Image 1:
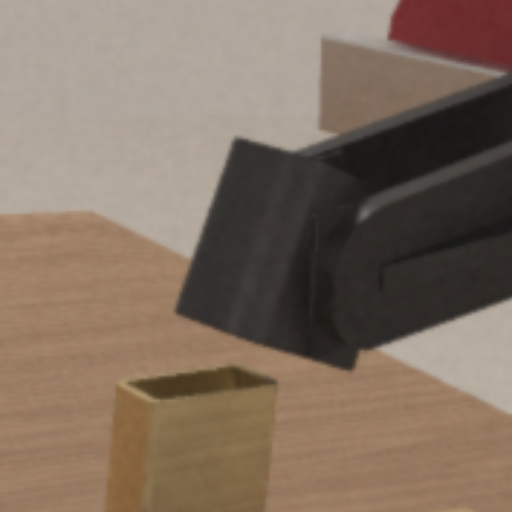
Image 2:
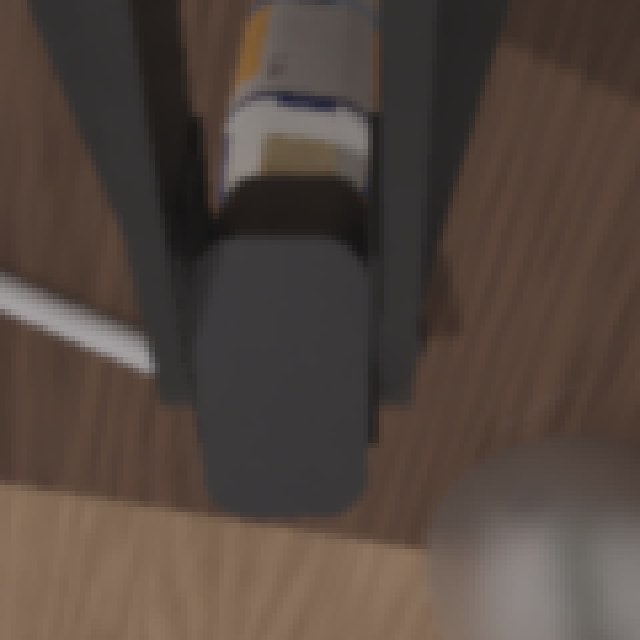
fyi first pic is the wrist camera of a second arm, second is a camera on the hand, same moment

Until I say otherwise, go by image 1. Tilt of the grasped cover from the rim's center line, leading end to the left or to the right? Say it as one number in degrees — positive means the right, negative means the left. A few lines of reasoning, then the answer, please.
Leading end at (264, 343)
20 mm back along its center line: (320, 179)
If it were straight, that would be at (281, 173)
The difference has a component of 40.4 px to the right
At about 8.67 px/mm, that's 40.4 / 8.67 = 4.7 mm
Its rear end leans asin(4.7 / 20) = 14° that way, so its leading end points to the left
Answer: -14
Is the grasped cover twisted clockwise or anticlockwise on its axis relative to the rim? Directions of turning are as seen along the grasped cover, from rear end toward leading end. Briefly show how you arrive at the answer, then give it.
Across its leading end, its midline runs from (223, 327) to (308, 359)
Matched to the rim, that would run from (229, 329) to (301, 357)
So it's rolled about 9° anticlockwise
Answer: anticlockwise
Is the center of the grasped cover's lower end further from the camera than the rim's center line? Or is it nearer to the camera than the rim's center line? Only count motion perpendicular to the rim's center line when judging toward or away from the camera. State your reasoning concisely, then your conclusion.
Image 1: leading end at (264, 343), rim at (198, 382)
Image 2: leading end at (295, 297), rim at (276, 337)
Let g be the gap along the axis, d the offset away from image 1's camera, and s the offset to the right in image 1
s ≈ 7.1 mm
In image 1 it looks 5.1 mm out along the axis: 0.95 g + 0.31 d - 0.01 s = 5.1
In image 2 it looks 1.3 mm across the axis (right is positive): -0.75 d + 0.66 s = 1.3
Solving: g = 4.0 mm, d = 4.5 mm
Answer: further
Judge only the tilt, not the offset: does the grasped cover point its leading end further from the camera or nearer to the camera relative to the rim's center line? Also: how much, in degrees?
14° nearer
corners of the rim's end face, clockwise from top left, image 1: (111, 381), (240, 363), (282, 383), (152, 403)
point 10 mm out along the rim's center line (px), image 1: (206, 296)
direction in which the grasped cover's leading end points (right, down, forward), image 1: [-0.33, 0.94, -0.12]
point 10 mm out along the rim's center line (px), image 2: (269, 406)
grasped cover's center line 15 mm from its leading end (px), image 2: (286, 355)
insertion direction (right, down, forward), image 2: [0.02, -0.76, 0.65]
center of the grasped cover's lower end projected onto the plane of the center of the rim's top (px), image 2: (298, 271)
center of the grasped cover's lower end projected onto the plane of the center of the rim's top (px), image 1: (261, 376)
